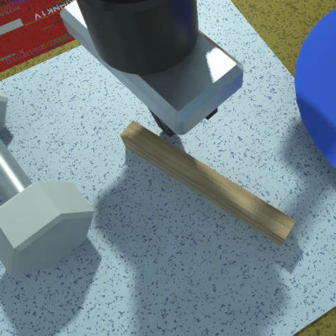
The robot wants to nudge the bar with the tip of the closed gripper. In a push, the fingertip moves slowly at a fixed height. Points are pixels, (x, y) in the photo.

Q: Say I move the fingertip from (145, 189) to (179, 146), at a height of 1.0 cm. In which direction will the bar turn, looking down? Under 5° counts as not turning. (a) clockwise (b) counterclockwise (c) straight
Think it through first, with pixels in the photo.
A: In the photo, it goes mostly up.
The center of mass is at (204, 180).
The push's line passes left of the center of mass.
Pushing up, left of the center of mass, turns it clockwise.
Answer: a
